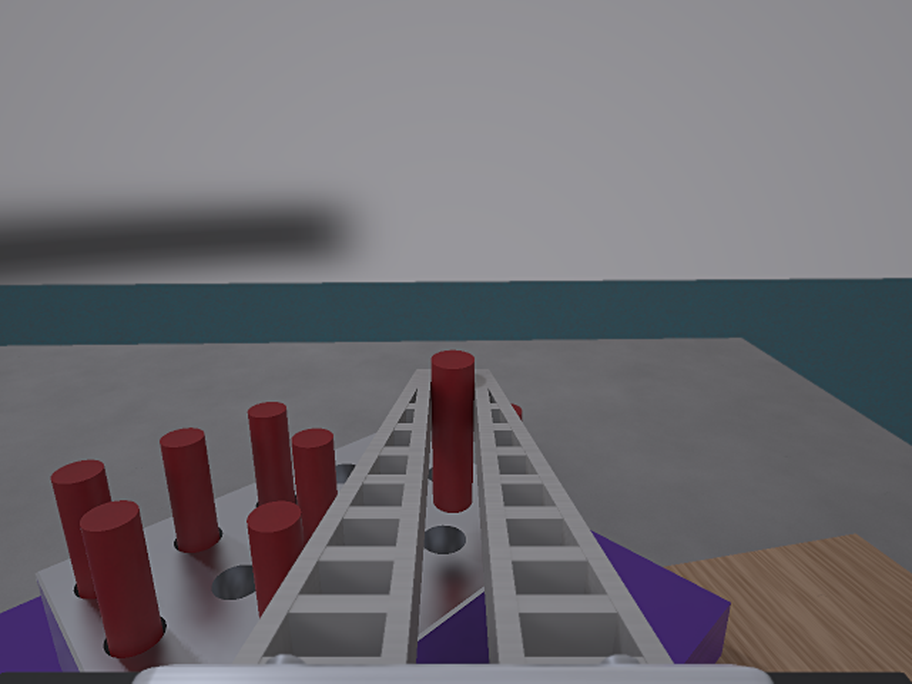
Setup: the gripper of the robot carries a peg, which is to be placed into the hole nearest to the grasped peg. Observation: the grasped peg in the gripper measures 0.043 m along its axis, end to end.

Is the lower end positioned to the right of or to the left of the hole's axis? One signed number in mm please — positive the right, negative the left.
+2.6
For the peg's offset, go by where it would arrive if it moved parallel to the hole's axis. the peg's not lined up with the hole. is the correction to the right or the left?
to the left
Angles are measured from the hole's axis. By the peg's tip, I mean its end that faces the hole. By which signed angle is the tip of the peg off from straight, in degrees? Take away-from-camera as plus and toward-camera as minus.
+5°
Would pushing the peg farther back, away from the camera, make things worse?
Yes
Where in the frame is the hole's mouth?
[443, 539]
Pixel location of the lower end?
[452, 500]
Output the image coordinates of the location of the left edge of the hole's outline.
[420, 539]
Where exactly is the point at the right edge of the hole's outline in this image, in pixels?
[466, 539]
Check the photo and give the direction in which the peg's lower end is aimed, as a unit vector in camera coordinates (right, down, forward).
[0.00, 0.92, 0.40]
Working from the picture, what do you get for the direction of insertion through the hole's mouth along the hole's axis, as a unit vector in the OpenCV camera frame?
[0.00, 0.95, 0.32]
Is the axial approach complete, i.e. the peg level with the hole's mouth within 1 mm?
No
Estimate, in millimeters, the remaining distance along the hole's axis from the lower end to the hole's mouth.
11.9 mm
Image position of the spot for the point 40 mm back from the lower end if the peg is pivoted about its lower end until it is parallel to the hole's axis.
[452, 365]
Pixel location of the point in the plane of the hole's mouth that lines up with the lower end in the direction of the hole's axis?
[452, 536]
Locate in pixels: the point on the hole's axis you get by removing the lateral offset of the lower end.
[443, 503]
